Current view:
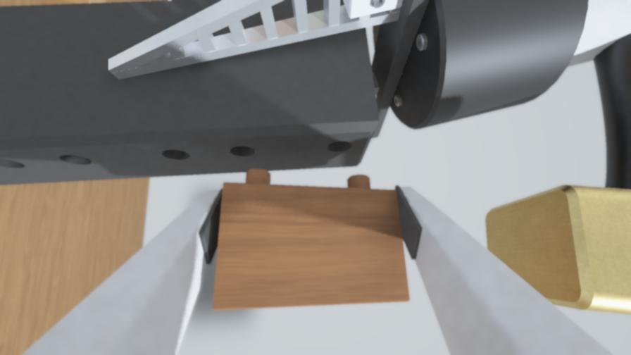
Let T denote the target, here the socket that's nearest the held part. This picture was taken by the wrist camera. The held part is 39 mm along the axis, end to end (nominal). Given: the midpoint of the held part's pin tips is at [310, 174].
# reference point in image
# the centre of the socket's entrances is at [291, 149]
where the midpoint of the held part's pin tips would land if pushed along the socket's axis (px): [308, 145]
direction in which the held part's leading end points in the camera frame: [-0.02, -0.95, 0.32]
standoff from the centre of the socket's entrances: 10.4 mm
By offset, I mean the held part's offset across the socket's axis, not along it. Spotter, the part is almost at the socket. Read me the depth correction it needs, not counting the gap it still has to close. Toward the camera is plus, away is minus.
-2.1 mm
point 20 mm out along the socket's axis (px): [293, 206]
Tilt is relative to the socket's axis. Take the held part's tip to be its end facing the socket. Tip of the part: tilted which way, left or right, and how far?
2° to the right
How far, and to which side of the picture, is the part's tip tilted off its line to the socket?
2° to the right
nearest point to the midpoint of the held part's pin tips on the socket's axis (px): [292, 177]
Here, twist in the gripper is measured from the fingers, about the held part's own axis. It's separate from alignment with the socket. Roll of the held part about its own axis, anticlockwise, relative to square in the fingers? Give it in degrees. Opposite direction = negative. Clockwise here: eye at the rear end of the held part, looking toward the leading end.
-12
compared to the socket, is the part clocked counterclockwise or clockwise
clockwise
